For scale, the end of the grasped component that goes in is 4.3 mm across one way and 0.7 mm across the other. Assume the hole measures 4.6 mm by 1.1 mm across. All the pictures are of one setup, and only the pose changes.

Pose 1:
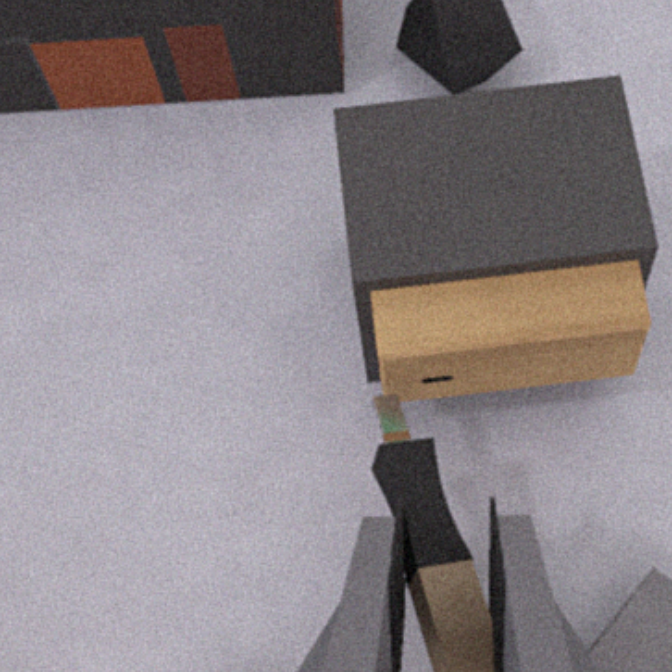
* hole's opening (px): (437, 379)

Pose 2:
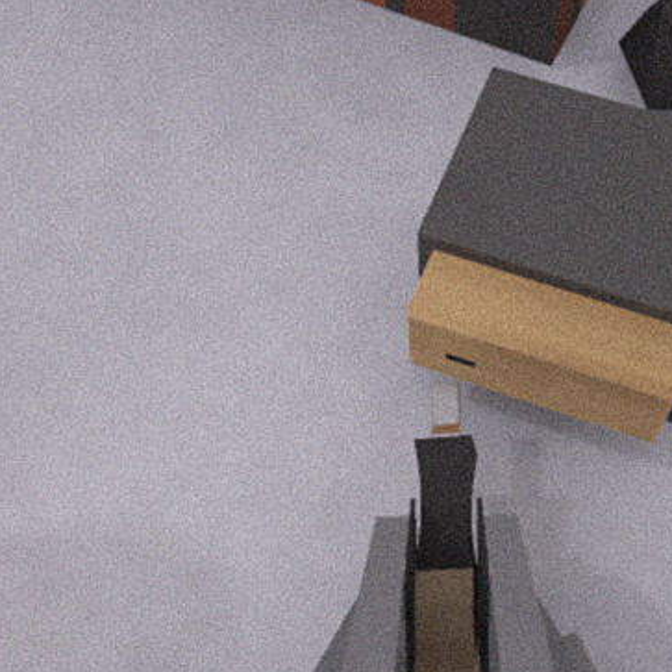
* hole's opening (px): (460, 360)
